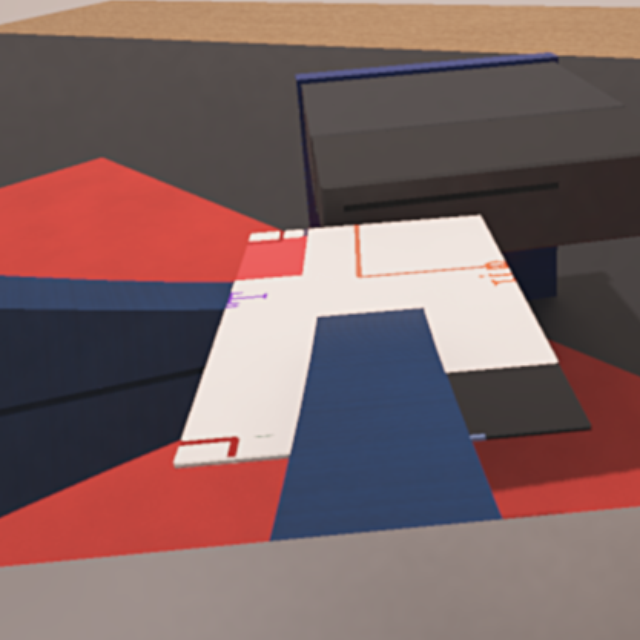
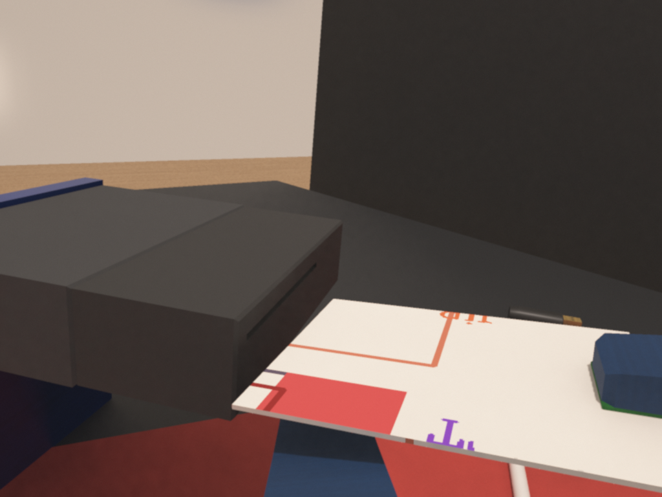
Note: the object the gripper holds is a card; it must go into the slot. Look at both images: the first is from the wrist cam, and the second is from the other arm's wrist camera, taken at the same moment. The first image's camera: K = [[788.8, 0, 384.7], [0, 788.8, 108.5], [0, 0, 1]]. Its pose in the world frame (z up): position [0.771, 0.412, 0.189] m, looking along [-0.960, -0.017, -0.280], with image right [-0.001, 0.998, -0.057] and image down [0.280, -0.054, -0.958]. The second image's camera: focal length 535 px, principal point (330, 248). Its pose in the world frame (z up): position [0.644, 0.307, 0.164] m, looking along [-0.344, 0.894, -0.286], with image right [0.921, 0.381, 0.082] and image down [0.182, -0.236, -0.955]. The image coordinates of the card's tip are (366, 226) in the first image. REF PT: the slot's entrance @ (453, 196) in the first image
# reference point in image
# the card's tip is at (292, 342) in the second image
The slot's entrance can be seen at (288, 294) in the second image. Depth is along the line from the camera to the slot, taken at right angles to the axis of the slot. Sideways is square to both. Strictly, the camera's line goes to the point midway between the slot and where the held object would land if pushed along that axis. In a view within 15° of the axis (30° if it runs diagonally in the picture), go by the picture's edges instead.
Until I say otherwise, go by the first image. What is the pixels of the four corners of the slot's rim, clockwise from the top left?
(345, 205), (556, 182), (556, 188), (346, 212)
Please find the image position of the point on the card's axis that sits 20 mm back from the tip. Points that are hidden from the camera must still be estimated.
(369, 257)
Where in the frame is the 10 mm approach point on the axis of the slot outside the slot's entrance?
(462, 212)
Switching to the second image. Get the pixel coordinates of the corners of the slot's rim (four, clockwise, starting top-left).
(316, 261), (315, 267), (247, 340), (247, 333)
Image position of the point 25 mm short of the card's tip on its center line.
(406, 358)
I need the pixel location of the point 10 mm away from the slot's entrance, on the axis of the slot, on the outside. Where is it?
(324, 300)
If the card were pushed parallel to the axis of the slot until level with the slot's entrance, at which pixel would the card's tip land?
(254, 334)
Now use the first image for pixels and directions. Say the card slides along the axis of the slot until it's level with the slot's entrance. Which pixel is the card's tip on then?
(362, 211)
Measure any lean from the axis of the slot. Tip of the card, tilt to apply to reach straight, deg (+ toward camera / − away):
7°
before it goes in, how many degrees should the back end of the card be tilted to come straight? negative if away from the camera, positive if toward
-7°
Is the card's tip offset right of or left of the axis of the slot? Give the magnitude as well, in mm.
22.1 mm left
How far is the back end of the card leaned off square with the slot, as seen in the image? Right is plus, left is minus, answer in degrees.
-3°
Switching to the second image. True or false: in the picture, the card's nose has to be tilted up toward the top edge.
True
